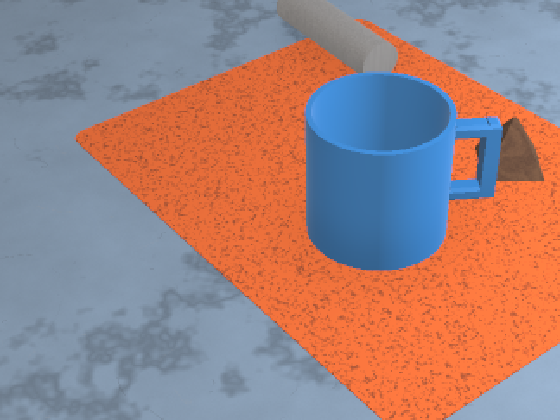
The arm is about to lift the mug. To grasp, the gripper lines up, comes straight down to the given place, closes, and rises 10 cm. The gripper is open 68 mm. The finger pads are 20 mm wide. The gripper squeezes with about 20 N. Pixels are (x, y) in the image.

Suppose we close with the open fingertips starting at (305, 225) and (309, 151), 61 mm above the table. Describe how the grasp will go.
A finger hits the mug on the way in.
